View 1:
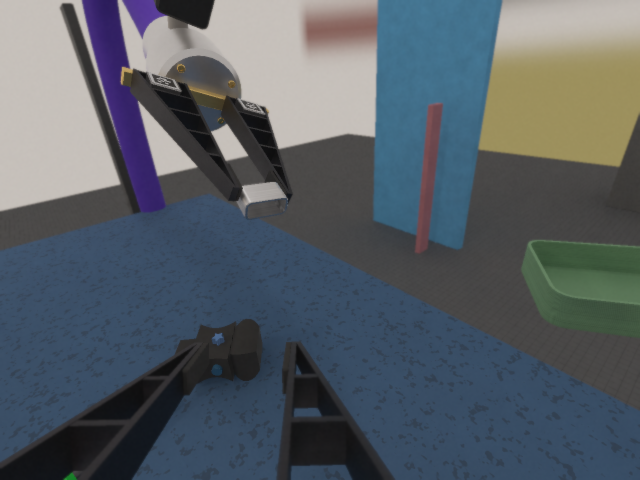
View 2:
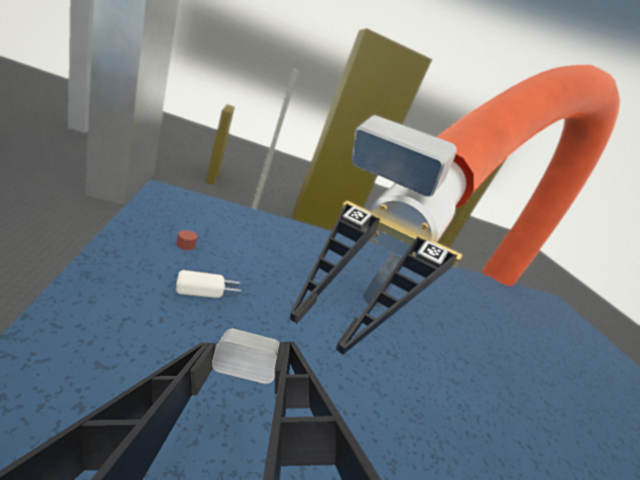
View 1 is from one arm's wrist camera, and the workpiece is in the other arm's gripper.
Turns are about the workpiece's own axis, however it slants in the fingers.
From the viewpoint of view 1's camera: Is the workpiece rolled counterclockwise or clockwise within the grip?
Counterclockwise

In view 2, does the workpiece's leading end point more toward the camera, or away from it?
Away

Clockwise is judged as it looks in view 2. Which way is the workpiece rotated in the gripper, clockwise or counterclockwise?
Clockwise

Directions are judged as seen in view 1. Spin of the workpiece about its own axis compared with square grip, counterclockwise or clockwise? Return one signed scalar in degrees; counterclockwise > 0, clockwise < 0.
15.9
